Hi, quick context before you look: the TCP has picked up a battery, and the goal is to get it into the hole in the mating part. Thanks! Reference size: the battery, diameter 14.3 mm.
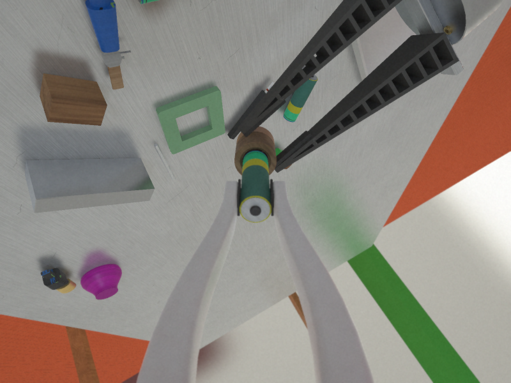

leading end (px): [255, 161]
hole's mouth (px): [255, 161]
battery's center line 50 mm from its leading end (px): [255, 210]
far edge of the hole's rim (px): [255, 173]
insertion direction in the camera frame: [0.00, -0.50, 0.87]
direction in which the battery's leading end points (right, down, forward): [0.00, -0.50, 0.87]
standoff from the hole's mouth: 0 mm
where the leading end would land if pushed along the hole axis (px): [255, 161]
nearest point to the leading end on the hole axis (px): [255, 161]
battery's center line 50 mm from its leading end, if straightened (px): [255, 210]
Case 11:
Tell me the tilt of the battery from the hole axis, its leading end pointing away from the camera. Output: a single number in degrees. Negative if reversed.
0
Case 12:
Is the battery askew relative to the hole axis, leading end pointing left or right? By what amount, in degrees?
0 degrees
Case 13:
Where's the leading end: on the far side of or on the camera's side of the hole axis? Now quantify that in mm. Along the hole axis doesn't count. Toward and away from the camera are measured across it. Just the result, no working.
0 mm
